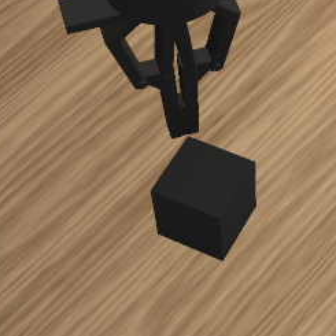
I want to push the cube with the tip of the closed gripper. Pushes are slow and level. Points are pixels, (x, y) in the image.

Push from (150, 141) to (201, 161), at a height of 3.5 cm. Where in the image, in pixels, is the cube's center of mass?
(205, 198)

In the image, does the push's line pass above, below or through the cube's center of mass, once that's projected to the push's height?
Above it

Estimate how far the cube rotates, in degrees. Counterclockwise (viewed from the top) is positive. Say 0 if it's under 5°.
-29
